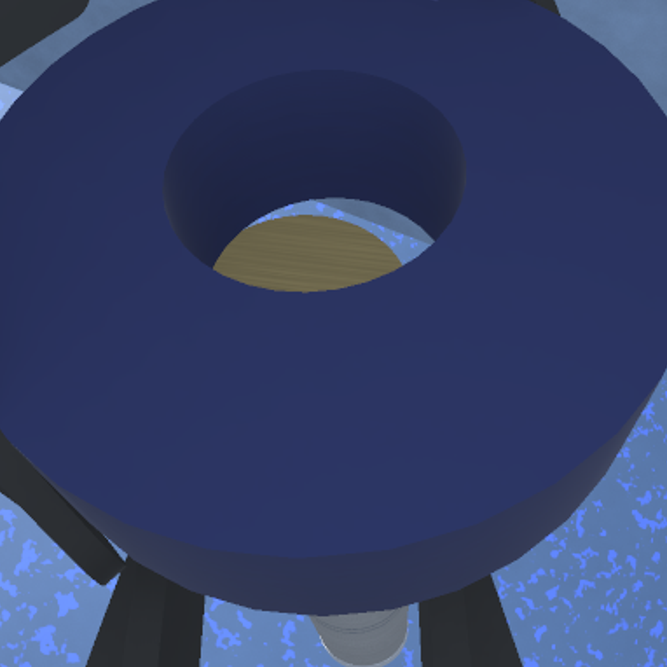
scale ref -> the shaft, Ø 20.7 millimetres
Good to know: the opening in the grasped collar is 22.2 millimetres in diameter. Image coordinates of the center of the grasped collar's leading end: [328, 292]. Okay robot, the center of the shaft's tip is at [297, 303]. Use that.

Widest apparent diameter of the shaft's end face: 230 px
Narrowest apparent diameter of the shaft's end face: 189 px
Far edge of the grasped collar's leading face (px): [294, 87]
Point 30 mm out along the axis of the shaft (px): [249, 23]
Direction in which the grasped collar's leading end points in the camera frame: [0.00, 0.61, 0.79]
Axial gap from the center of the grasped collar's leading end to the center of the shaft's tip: 1.0 mm
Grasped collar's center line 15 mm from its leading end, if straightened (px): [313, 174]
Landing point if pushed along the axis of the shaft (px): [328, 298]
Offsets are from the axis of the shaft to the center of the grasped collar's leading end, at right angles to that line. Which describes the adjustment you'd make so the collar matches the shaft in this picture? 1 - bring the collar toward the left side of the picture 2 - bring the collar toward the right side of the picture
1
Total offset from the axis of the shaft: 2.9 mm
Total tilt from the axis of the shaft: 0 degrees
